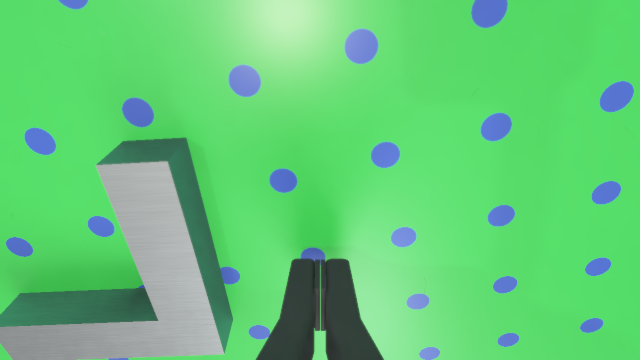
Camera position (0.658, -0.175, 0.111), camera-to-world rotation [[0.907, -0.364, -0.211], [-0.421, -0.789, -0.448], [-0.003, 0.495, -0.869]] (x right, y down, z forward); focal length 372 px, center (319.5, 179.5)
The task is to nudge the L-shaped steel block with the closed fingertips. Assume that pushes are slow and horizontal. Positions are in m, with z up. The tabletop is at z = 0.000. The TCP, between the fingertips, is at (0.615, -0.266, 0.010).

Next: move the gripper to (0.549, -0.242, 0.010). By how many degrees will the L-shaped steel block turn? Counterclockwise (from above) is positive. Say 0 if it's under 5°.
0
